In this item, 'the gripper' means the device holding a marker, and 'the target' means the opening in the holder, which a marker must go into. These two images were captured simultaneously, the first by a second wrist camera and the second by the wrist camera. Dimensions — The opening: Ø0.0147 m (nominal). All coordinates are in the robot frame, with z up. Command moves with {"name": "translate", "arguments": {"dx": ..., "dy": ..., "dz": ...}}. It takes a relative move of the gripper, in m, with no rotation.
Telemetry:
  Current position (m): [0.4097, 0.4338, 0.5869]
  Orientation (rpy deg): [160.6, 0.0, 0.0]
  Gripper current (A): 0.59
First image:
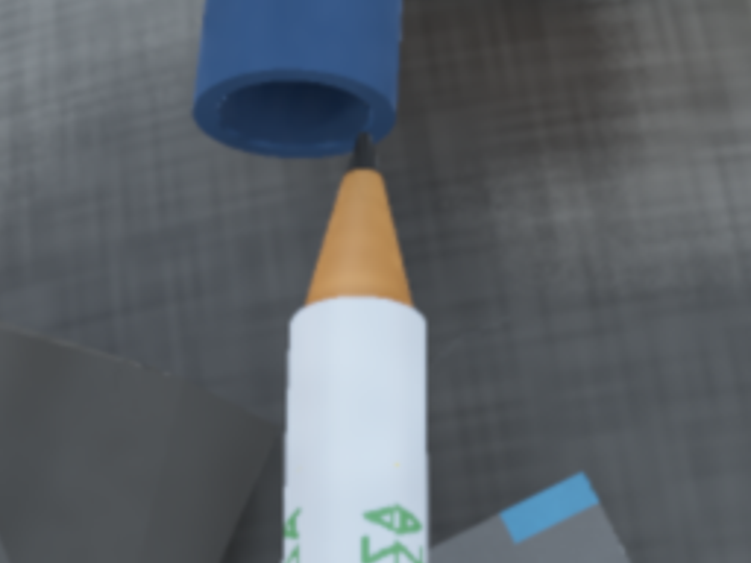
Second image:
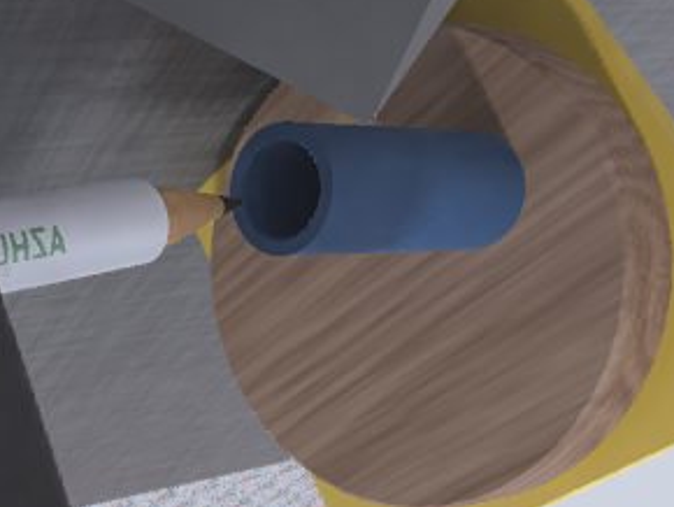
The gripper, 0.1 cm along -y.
{"name": "translate", "arguments": {"dx": 0.0000, "dy": -0.0010, "dz": 0.0000}}
